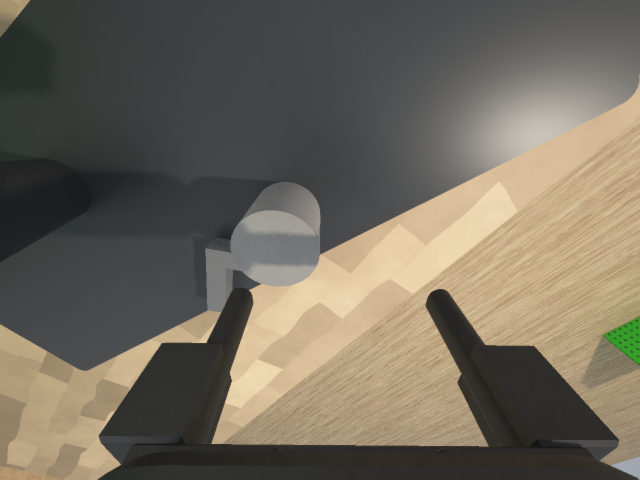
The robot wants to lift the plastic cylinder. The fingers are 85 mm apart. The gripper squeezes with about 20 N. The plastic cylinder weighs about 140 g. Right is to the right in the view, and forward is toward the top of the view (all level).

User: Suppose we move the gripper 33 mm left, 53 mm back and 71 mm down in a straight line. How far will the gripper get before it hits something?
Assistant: All the way
